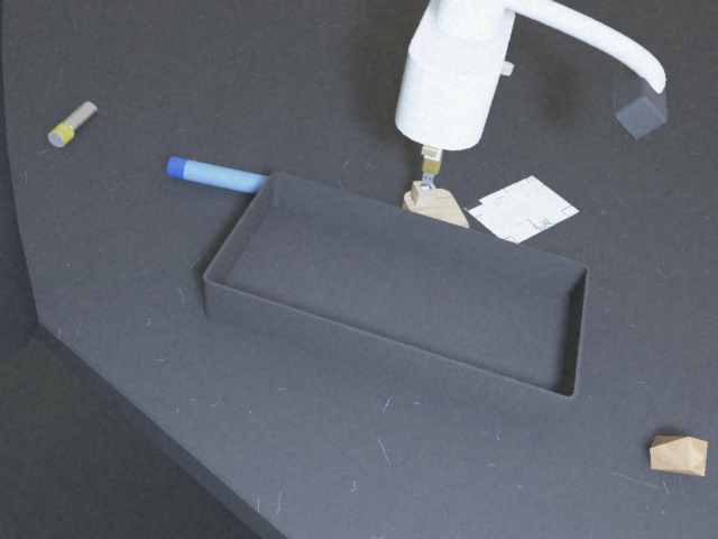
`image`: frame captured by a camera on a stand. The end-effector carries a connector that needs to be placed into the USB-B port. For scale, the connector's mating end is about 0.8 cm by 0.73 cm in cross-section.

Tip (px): (427, 181)
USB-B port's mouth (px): (425, 186)
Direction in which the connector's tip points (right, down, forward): [-0.11, 0.68, 0.72]
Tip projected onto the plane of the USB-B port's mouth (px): (426, 185)
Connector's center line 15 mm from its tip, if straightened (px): (431, 165)
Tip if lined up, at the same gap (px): (426, 182)
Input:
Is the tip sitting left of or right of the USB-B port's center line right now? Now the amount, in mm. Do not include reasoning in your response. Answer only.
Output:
Right, 0.7 mm
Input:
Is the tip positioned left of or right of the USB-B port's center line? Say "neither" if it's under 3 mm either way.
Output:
neither
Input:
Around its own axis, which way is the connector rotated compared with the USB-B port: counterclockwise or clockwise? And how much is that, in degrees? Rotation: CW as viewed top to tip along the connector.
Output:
Hard to tell from this view: somewhere between 47.0 degrees clockwise and 5.0 degrees clockwise. I'd look again from closer, or from another side.
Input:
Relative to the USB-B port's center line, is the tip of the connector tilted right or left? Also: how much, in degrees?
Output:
Right, 0.9 degrees
